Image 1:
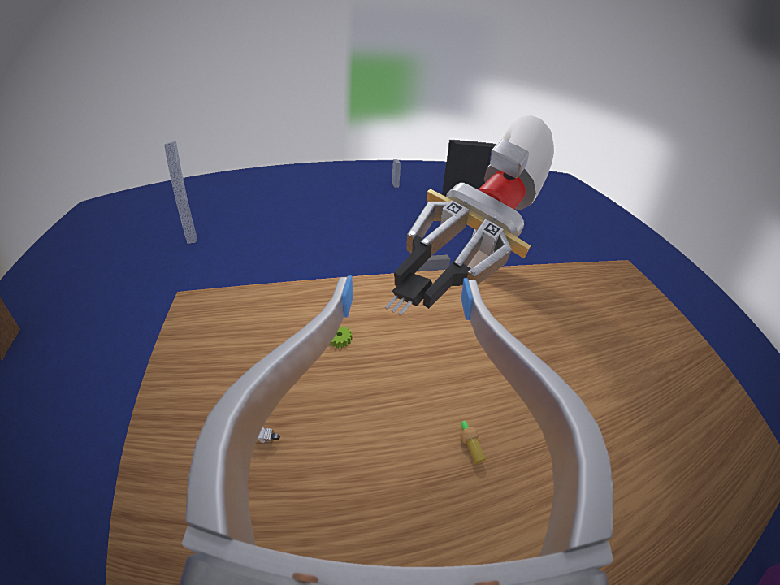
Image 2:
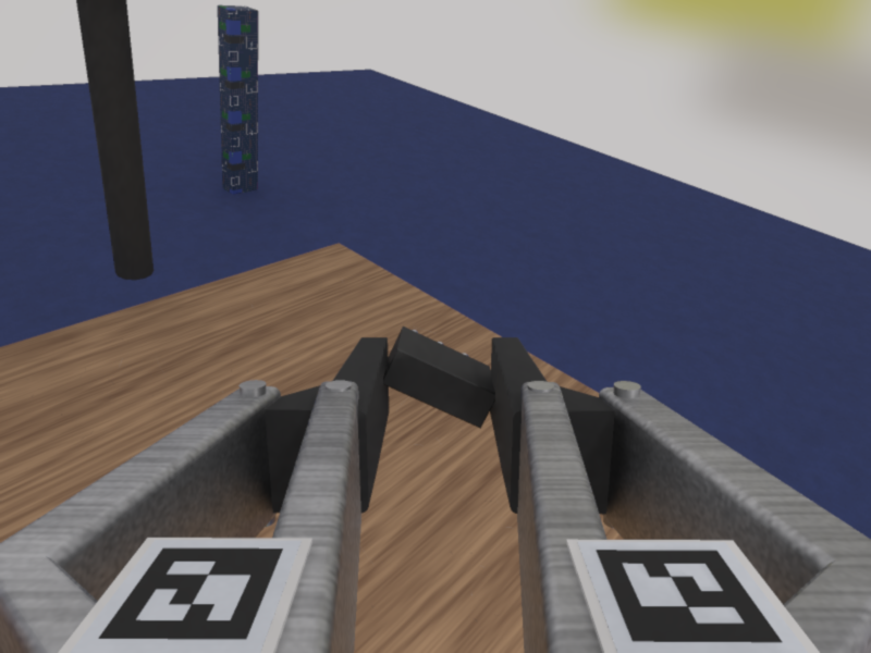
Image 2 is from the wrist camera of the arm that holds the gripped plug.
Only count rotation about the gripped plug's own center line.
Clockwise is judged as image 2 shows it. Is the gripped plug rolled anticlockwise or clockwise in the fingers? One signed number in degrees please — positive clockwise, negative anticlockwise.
26
